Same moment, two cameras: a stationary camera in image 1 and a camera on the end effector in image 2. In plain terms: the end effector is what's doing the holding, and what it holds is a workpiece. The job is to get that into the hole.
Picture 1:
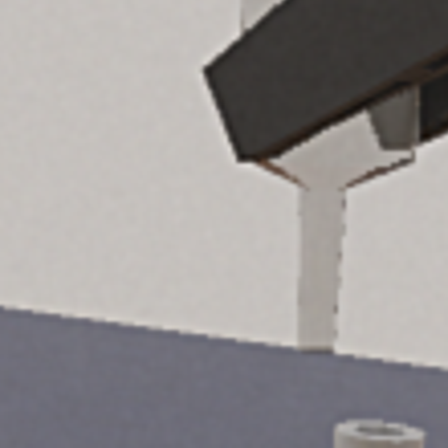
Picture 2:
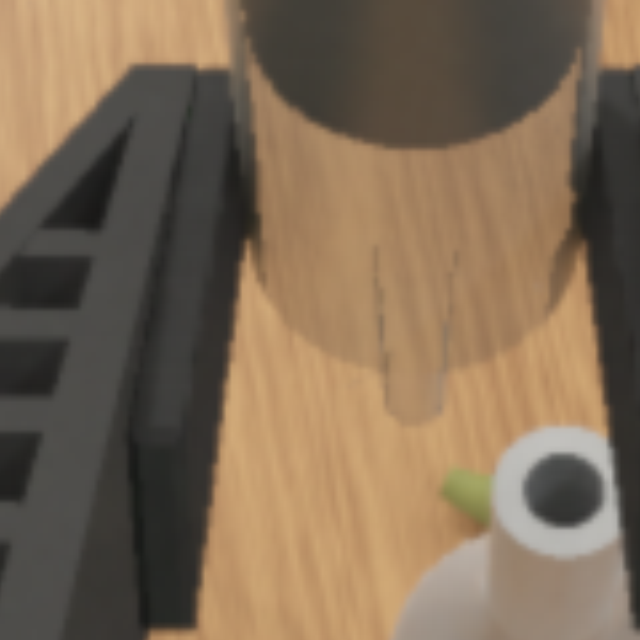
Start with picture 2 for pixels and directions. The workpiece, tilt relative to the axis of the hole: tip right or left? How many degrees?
0°
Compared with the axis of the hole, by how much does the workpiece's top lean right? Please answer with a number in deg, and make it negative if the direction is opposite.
0
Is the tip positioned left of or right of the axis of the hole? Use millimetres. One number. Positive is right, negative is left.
-9.7
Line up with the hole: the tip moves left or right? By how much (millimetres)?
9.7 mm right
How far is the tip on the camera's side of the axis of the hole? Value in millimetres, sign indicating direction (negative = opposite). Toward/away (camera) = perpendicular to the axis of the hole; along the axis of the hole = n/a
-1.5
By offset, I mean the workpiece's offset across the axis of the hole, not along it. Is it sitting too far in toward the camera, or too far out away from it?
Too far out away from it
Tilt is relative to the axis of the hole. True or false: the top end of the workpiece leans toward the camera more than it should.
False
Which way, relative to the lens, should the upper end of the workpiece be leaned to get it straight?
Toward the lens
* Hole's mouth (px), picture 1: [380, 431]
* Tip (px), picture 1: [315, 350]
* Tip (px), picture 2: [414, 400]
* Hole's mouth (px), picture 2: [564, 490]
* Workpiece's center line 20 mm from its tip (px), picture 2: [414, 220]
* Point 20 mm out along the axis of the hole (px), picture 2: [583, 348]
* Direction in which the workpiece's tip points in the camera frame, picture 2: [0.00, 0.58, 0.81]
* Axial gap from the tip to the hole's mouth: 8.8 mm
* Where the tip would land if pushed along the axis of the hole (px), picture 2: [414, 459]
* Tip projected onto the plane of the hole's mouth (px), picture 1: [307, 438]
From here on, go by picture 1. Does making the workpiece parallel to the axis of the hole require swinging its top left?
No
